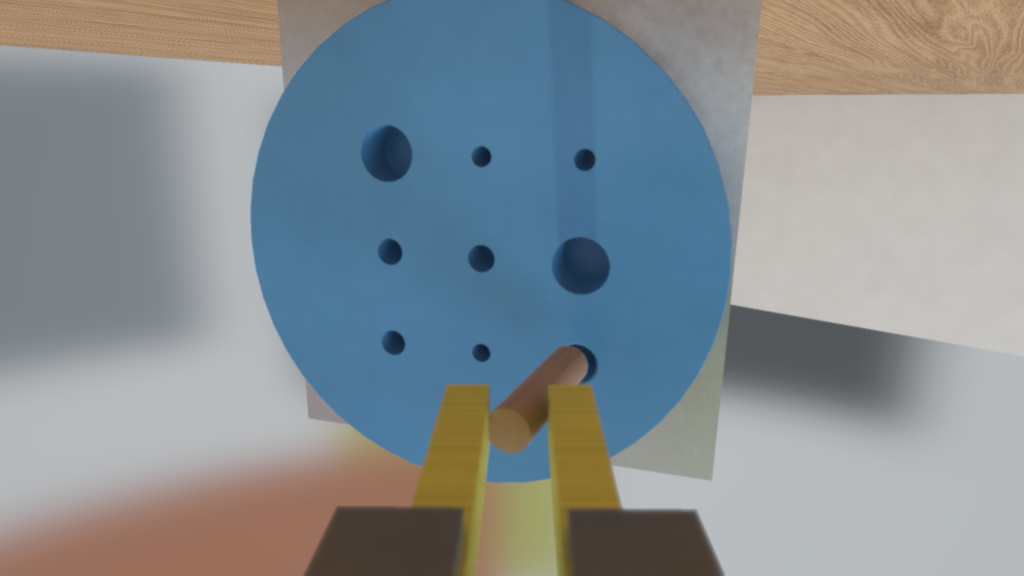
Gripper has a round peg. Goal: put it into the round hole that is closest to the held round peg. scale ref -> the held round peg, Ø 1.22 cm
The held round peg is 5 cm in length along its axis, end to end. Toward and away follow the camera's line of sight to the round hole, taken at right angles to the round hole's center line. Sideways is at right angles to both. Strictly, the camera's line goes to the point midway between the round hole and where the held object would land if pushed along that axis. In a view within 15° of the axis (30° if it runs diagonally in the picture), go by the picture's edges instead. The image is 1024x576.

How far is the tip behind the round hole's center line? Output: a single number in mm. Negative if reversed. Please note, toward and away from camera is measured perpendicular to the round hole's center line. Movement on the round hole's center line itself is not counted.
-4.2
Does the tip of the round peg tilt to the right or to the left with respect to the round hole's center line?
right
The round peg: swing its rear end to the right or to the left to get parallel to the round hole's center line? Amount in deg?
6.3 degrees right
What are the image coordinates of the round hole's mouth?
(576, 363)
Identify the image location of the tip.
(569, 363)
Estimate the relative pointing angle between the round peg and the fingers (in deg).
21.6
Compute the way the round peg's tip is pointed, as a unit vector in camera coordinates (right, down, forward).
[0.39, -0.23, 0.89]
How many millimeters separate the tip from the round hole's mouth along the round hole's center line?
12.4 mm
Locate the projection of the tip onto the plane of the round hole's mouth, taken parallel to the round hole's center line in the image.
(576, 350)
